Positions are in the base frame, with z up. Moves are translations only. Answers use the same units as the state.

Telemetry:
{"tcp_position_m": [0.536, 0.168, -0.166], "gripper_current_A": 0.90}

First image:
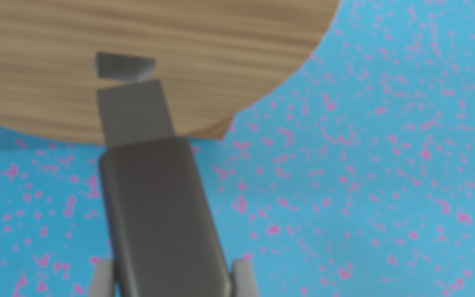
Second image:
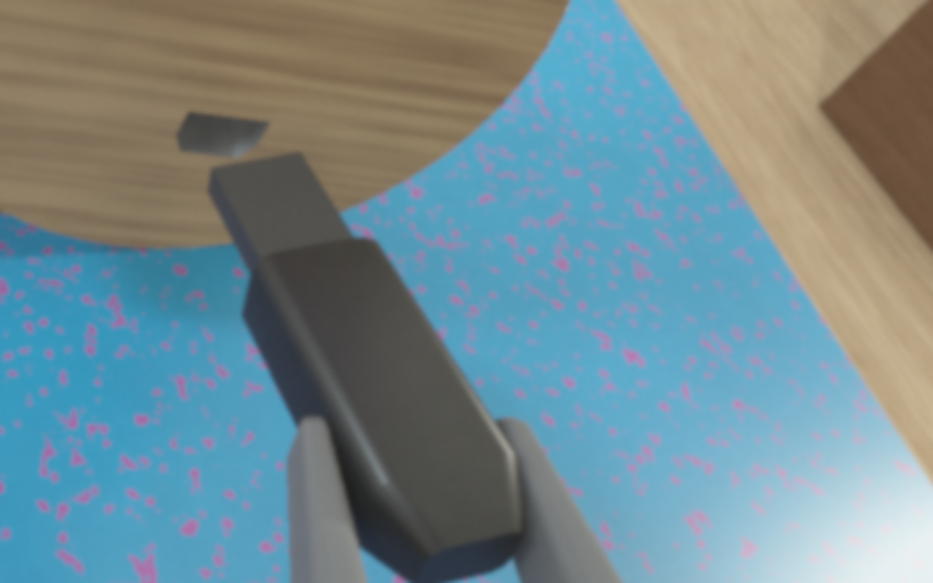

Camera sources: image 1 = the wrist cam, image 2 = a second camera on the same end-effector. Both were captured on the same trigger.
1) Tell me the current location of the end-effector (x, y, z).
[0.536, 0.168, -0.166]
